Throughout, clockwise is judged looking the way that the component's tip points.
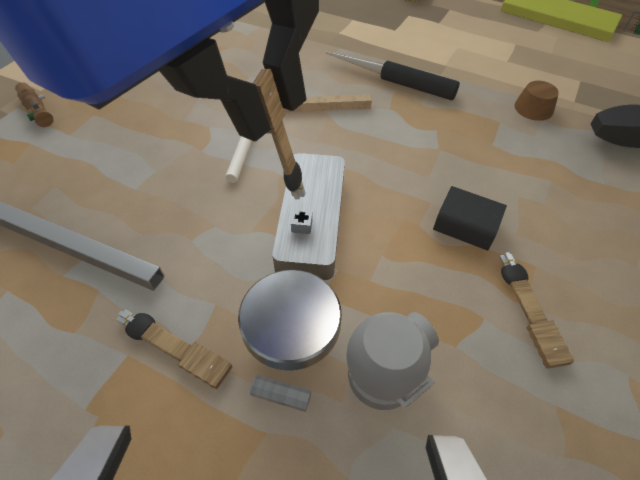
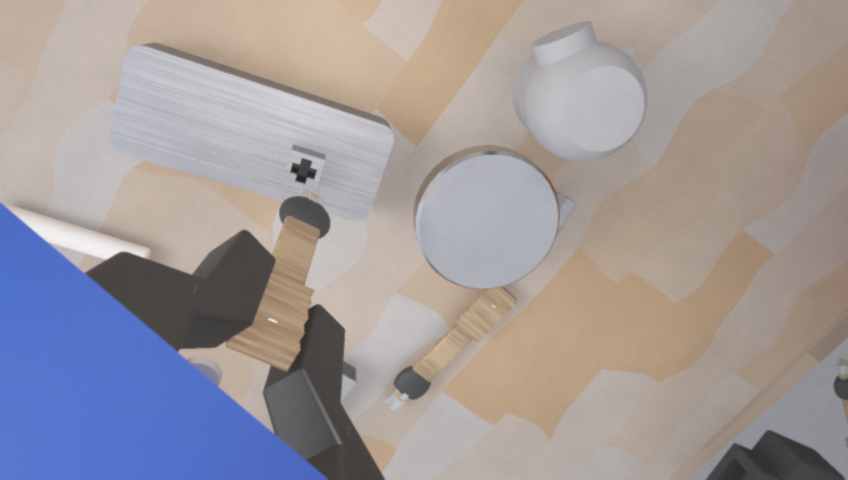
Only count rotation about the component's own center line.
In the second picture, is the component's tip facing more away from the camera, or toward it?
away
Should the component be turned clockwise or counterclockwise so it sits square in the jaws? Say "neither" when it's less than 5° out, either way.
clockwise
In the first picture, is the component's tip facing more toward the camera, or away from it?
away
